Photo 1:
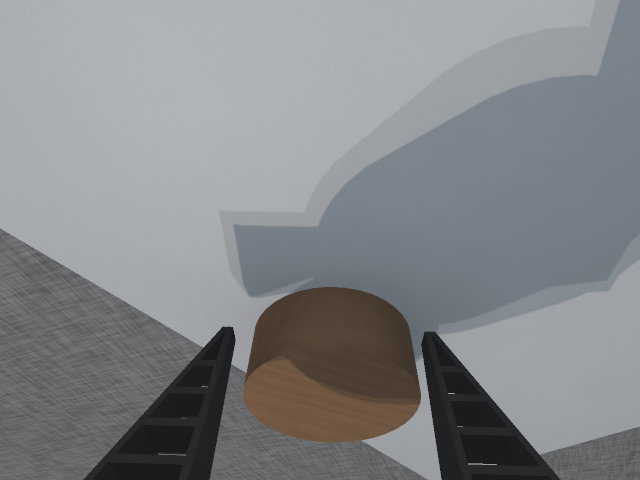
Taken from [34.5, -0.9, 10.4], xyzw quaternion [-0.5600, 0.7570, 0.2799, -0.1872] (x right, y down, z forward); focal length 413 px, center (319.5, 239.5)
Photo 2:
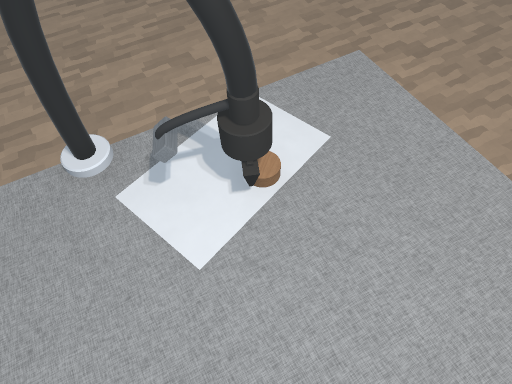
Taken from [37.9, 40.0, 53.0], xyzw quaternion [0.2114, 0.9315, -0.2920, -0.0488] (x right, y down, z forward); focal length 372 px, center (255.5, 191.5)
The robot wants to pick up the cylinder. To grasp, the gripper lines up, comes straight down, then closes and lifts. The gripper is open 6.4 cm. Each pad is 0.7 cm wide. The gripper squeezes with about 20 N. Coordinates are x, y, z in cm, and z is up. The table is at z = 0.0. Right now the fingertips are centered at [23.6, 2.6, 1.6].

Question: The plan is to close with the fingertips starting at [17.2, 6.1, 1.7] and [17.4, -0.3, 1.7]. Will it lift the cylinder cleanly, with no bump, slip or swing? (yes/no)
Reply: no
